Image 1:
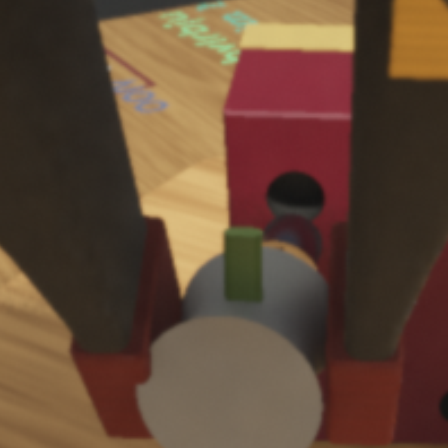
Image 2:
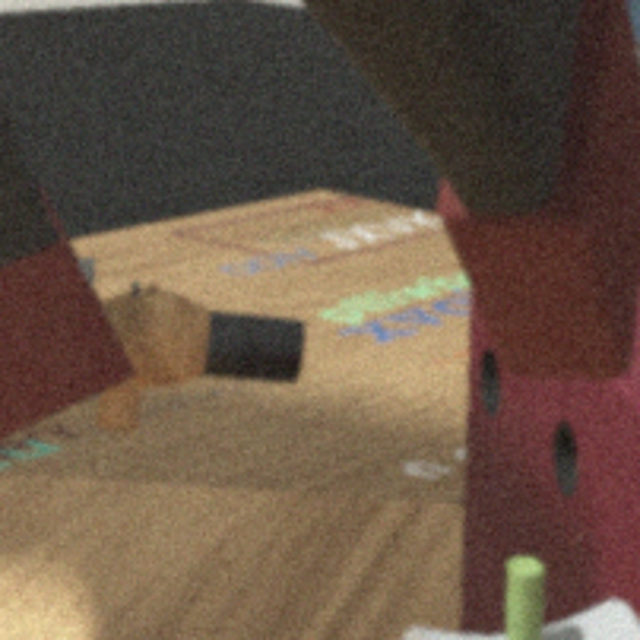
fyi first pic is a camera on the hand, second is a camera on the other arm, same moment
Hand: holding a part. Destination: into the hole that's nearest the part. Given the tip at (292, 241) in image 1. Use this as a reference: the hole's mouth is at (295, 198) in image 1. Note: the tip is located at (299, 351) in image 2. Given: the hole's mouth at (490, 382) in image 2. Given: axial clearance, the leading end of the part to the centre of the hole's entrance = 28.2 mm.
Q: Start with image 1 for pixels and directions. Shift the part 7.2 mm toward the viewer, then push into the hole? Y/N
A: No. That move goes the wrong way. Tilt the part's rear end 6 degrees to the right and 8 degrees away from the viewer, pivoting on its tip. Move the part 7.2 mm away from the viewer. Then slide it straight in.
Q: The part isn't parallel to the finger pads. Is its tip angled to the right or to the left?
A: Right
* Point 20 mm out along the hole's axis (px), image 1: (288, 254)
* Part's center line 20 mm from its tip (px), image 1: (271, 295)
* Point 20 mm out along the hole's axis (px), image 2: (355, 392)
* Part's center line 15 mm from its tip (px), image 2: (187, 341)
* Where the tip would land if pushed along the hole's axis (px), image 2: (493, 339)
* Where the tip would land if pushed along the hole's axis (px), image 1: (301, 162)
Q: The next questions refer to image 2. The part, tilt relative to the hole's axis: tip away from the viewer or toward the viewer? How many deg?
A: 2 degrees toward
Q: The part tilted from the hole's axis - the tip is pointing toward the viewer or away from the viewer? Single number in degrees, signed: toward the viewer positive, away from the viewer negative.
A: 2
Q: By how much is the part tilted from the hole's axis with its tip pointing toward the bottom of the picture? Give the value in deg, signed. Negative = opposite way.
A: 9
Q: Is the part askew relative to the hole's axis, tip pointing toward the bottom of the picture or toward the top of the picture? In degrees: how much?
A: 9 degrees down
